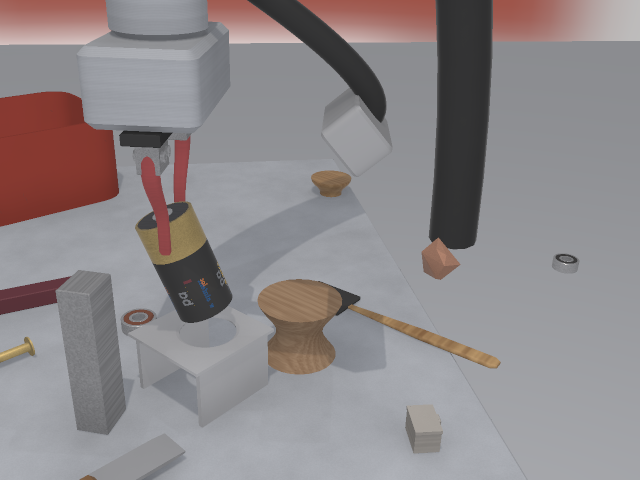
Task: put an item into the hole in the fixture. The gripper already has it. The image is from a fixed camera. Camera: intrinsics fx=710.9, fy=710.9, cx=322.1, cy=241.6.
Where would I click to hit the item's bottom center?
(206, 306)
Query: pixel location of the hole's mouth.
(207, 329)
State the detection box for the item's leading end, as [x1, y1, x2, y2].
[179, 290, 232, 323]
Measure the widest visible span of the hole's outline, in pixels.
58
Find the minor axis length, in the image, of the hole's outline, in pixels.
31
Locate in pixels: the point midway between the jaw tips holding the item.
(173, 240)
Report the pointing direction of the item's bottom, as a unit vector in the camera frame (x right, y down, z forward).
[0.32, 0.85, 0.41]
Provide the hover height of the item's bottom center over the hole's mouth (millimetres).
15
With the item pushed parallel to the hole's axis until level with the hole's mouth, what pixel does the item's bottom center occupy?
(207, 327)
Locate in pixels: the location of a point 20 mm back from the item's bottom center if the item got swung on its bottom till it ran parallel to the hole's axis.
(204, 276)
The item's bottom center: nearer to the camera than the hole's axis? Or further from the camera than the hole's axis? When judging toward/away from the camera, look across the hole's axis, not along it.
Further
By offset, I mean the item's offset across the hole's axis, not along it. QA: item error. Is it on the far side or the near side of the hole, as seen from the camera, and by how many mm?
Far side, 2 mm
